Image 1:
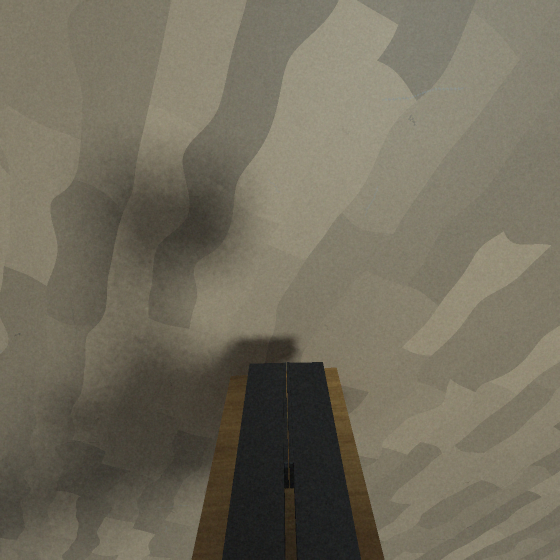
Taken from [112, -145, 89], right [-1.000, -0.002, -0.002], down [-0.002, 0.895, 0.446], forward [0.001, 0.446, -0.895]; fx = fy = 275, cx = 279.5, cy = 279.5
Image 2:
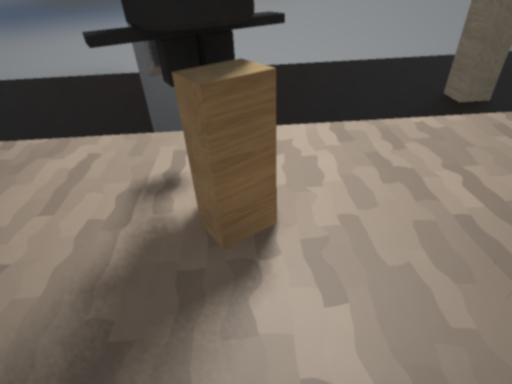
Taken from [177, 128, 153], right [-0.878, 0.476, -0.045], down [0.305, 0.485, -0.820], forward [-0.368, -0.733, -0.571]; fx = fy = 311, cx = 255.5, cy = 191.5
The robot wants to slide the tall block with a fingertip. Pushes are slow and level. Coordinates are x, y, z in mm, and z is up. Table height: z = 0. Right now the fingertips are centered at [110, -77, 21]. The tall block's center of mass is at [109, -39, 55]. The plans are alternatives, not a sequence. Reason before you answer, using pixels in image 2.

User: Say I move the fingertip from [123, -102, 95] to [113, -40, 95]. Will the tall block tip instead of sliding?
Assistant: Center of mass: [232, 158]
Path: [171, 79] to [218, 99]
The push is 95 mm up, and the edge of the base is 20 mm past the center of mass.
Tipping takes table friction over about 0.2, and most tables have more.
Answer: Yes

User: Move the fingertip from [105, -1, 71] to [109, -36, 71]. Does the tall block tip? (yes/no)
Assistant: Center of mass: [232, 158]
Path: [266, 159] to [231, 137]
The push is 71 mm up, and the edge of the base is 17 mm past the center of mass.
Tipping takes table friction over about 0.2, and most tables have more.
Answer: yes
